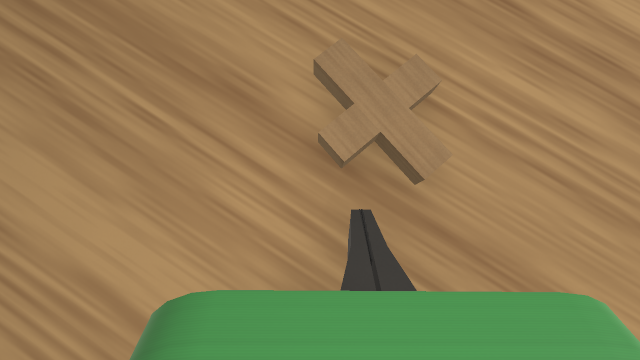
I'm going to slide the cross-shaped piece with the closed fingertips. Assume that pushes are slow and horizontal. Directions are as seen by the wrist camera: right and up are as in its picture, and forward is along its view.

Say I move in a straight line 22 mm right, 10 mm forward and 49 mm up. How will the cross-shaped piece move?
It slides, and turns counterclockwise by about 35° (seen from above).

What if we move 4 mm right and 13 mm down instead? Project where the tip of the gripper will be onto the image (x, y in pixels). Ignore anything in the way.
[369, 253]

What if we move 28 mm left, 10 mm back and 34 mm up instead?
[289, 138]

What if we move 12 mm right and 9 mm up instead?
[386, 201]
